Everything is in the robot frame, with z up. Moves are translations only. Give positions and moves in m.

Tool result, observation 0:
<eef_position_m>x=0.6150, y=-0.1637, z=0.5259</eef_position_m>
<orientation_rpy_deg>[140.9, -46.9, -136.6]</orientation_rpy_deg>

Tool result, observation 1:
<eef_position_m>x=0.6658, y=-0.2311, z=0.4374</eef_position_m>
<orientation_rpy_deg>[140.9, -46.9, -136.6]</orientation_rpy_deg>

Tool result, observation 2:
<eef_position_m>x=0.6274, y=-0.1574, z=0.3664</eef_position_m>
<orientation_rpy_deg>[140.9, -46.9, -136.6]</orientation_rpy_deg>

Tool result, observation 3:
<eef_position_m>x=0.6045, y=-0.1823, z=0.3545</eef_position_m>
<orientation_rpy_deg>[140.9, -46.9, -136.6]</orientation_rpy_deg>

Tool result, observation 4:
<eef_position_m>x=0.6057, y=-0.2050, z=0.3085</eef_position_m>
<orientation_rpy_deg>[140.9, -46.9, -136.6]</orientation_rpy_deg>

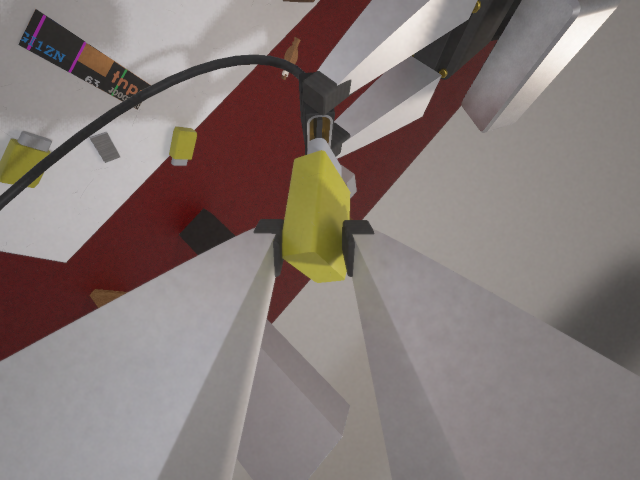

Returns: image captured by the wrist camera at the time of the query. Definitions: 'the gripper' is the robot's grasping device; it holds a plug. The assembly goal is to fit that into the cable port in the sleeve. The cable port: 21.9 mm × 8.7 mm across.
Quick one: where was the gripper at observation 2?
x=0.6274, y=-0.1574, z=0.3664

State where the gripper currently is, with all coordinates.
x=0.6057, y=-0.2050, z=0.3085

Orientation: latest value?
[140.9, -46.9, -136.6]
